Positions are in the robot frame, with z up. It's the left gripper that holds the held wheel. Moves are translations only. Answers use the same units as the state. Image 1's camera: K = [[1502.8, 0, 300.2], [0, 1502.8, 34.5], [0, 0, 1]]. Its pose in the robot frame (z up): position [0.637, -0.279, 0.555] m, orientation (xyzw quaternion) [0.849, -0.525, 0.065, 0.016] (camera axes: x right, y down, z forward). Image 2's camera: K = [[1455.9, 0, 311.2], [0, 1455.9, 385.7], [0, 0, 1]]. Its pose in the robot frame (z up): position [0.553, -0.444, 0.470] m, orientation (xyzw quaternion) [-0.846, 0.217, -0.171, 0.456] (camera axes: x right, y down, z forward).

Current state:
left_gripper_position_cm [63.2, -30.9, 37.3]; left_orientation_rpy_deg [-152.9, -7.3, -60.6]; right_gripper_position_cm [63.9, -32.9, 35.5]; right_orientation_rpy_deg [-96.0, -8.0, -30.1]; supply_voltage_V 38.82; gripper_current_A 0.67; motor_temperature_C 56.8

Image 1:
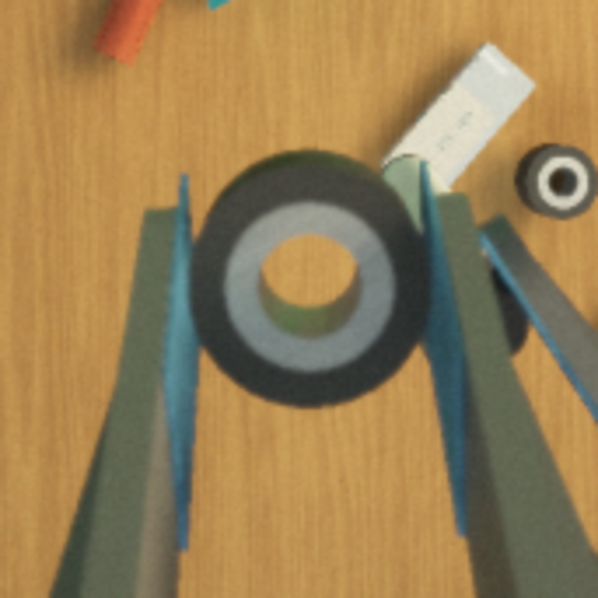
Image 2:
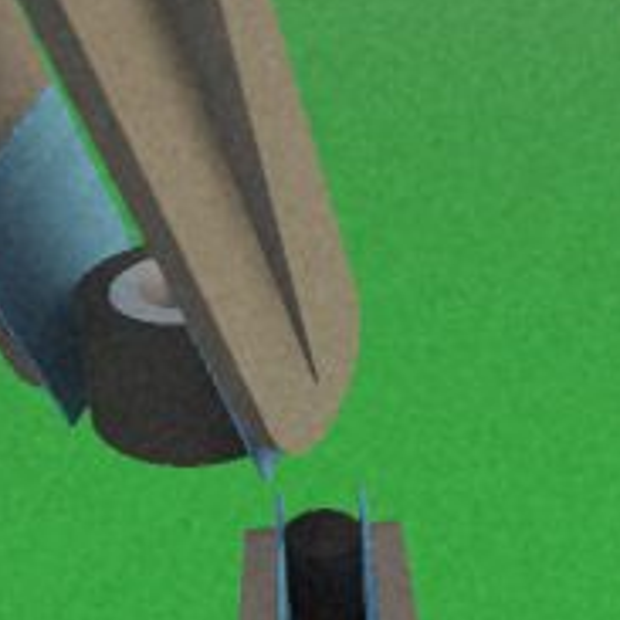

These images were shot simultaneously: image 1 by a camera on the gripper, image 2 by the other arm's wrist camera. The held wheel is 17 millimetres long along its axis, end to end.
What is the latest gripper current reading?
0.67 A

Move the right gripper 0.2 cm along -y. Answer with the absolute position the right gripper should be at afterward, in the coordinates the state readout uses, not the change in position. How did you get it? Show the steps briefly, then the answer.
Now at [63.9, -32.9, 35.5]
Move by [0.0, -0.2, 0.0]
x: 63.9 + 0.0 = 63.9
y: -32.9 - 0.2 = -33.1
z: 35.5 + 0.0 = 35.5
=> [63.9, -33.1, 35.5]
